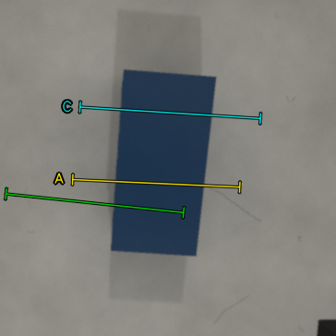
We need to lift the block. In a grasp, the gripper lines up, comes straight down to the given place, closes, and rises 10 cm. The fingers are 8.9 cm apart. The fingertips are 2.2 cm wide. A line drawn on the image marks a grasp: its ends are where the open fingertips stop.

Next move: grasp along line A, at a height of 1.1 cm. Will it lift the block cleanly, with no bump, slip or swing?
Yes.
